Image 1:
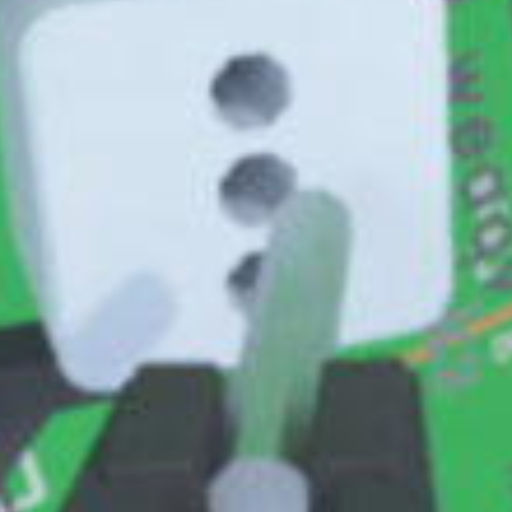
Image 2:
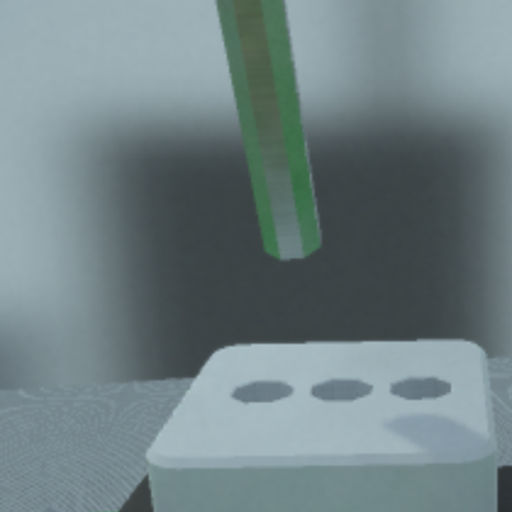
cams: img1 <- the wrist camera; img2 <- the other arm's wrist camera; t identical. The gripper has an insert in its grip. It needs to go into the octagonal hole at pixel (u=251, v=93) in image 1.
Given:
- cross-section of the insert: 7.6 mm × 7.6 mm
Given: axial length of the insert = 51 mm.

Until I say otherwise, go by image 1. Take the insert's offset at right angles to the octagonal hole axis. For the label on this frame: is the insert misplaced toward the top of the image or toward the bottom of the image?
Bottom
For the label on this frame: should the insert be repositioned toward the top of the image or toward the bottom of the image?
Top
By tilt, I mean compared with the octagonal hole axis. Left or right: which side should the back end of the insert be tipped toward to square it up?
Right
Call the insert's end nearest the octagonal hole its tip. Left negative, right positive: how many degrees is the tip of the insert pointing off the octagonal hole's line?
21°
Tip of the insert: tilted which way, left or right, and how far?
21° to the right
